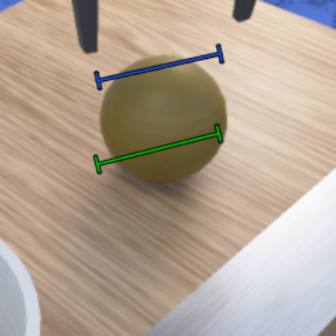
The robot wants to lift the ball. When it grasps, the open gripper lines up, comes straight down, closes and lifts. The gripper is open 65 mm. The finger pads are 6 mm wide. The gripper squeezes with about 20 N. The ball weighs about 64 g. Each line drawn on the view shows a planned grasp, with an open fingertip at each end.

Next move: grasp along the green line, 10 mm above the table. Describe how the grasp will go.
It's held firmly, and lifts cleanly.
